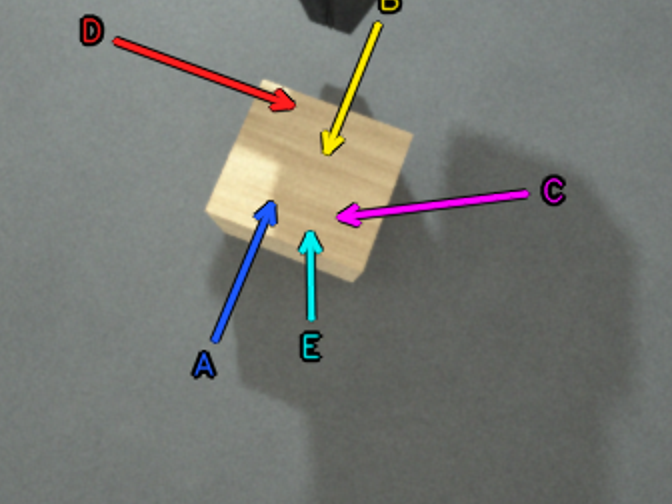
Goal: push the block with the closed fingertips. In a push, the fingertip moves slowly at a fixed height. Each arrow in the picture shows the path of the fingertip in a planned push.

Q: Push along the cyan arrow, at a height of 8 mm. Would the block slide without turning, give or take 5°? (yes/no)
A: yes
